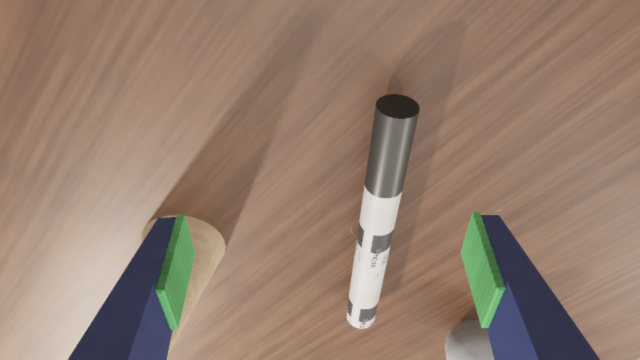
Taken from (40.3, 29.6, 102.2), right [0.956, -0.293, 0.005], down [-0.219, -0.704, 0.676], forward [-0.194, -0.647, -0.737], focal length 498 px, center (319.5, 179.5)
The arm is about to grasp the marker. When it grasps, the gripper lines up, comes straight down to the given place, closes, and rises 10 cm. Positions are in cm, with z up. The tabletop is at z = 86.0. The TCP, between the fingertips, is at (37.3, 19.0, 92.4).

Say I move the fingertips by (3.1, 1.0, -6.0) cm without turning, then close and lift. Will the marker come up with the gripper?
No

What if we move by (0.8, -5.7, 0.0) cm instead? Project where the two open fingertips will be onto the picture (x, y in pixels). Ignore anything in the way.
(283, 328) and (505, 326)

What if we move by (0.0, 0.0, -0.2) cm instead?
(192, 230) and (464, 228)

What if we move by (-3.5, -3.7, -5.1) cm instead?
(178, 214) and (366, 213)

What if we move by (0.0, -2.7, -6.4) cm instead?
(248, 160) and (439, 159)
